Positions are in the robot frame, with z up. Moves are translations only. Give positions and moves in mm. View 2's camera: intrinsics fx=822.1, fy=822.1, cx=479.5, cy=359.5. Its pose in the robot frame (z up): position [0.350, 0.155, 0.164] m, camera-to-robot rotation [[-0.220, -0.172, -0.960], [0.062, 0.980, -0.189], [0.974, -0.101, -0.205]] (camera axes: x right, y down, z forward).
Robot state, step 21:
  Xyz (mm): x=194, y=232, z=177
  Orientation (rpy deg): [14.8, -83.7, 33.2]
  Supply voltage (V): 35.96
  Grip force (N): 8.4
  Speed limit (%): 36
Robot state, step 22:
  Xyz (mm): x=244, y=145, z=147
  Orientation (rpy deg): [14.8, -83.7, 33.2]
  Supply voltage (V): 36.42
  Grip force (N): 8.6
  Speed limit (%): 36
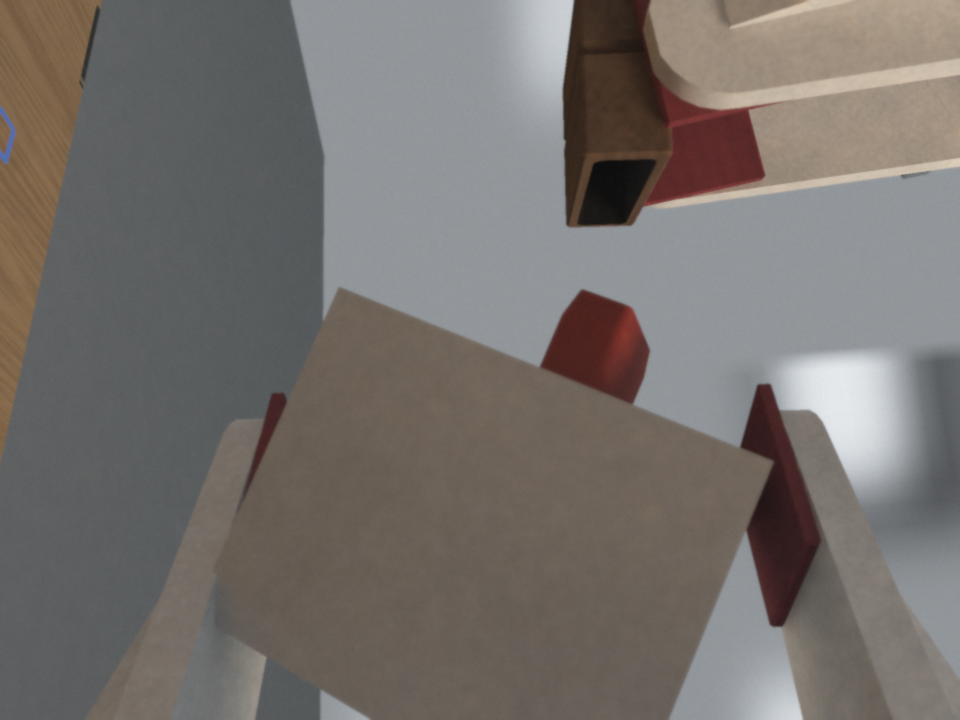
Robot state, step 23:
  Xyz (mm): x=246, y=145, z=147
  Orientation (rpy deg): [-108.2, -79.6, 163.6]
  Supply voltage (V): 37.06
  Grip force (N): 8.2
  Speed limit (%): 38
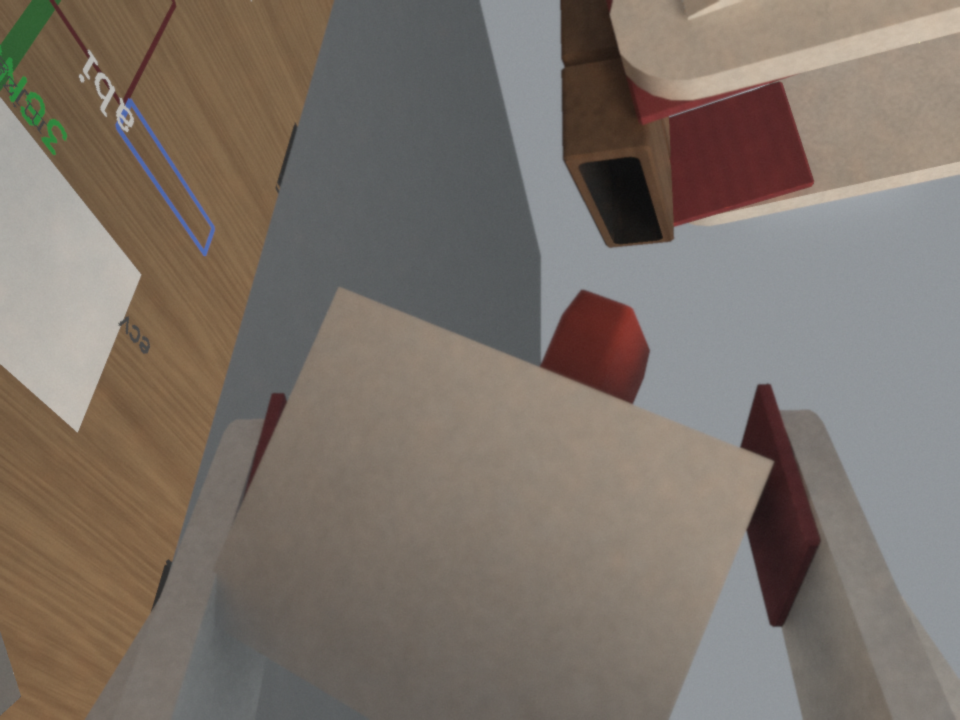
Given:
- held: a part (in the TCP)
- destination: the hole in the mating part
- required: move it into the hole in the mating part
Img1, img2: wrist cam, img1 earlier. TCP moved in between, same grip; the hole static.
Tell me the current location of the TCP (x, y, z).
x=246, y=145, z=147
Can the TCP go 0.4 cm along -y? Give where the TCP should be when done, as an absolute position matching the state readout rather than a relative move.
x=246, y=141, z=147
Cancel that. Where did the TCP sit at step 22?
x=244, y=145, z=147
